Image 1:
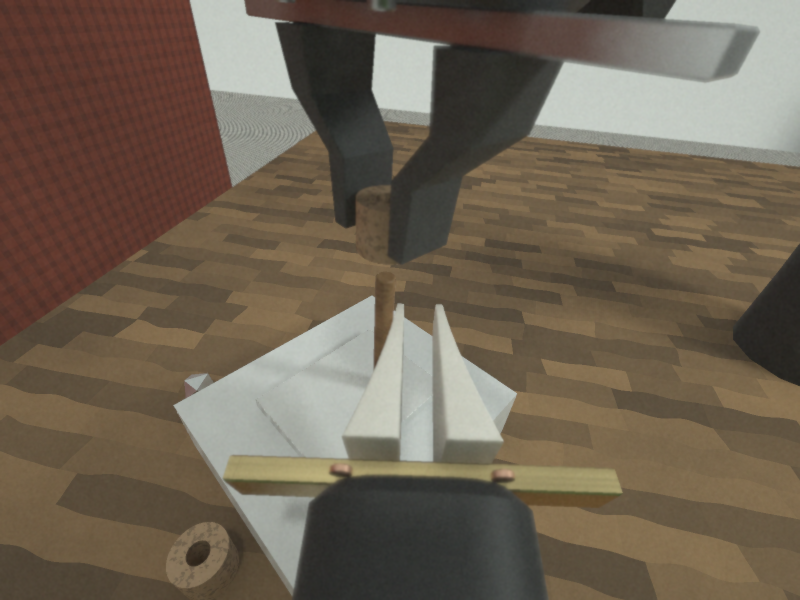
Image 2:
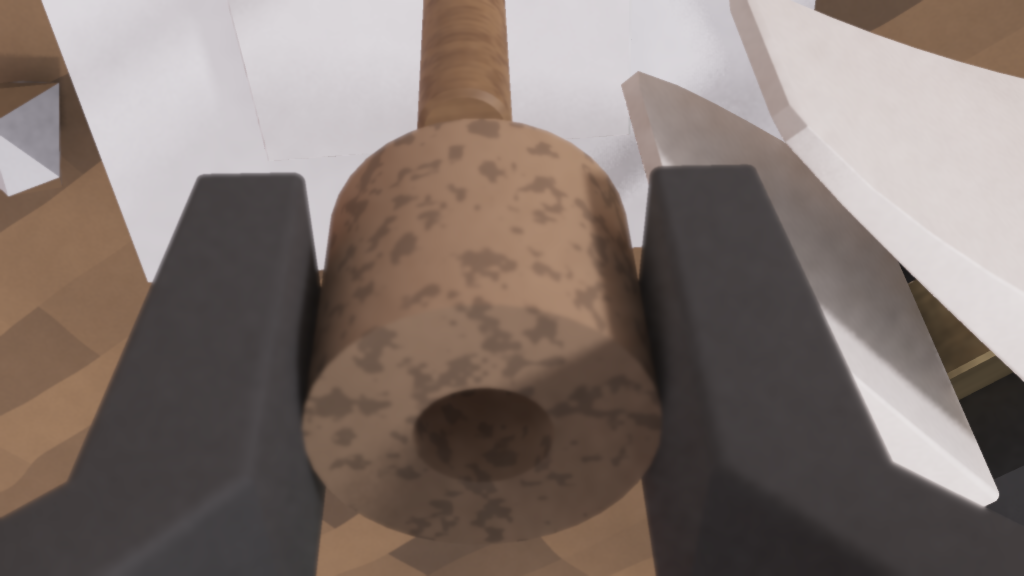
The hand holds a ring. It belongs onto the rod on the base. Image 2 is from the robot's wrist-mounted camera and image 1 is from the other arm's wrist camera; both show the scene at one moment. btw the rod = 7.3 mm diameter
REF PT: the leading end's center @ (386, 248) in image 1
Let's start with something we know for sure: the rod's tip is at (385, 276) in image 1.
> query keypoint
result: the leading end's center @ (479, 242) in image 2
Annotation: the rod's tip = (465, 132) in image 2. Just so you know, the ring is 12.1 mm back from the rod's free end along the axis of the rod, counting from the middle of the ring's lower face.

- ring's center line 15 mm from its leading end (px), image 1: (389, 206)
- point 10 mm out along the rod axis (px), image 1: (386, 252)
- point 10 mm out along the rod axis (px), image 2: (465, 214)
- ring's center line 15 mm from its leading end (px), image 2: (482, 403)
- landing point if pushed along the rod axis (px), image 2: (477, 140)
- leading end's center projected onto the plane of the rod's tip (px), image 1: (385, 278)
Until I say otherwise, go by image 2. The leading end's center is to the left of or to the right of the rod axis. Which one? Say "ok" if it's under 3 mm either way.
ok
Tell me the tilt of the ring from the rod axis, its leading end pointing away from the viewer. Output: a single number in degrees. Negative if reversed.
0.8
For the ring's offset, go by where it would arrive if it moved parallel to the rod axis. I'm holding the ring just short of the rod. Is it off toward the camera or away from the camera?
It's off away from the camera.
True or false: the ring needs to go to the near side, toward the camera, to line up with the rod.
True
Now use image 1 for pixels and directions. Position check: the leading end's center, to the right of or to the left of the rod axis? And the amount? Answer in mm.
0 mm
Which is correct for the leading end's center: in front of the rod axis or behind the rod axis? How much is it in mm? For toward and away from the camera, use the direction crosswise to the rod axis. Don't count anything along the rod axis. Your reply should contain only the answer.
in front, 1 mm
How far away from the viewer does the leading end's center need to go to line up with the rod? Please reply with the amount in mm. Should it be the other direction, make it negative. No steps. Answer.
1
